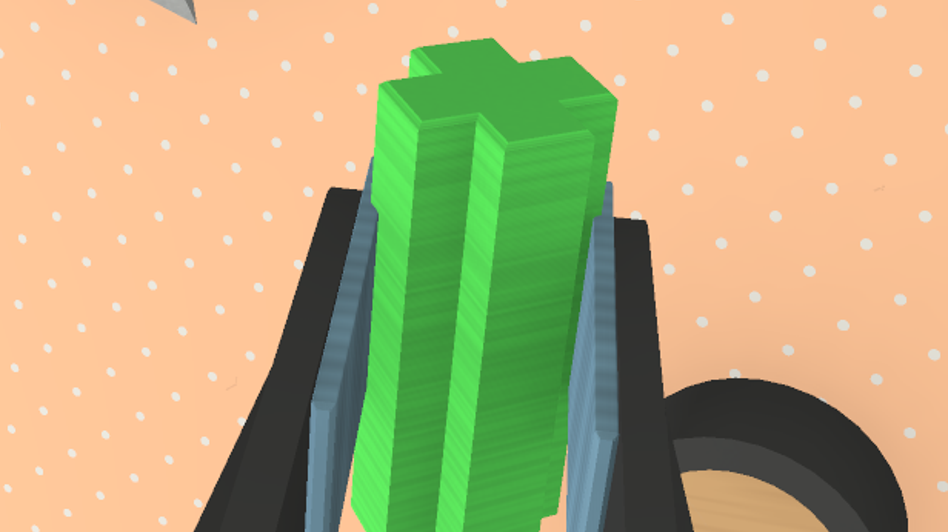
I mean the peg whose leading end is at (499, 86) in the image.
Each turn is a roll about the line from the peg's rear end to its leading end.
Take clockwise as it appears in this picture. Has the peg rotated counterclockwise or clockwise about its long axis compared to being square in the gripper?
Counterclockwise
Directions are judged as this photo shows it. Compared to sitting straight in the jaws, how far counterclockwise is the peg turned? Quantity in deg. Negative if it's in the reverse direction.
29
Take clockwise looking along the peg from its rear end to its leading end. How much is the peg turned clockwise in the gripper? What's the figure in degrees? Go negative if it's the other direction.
29
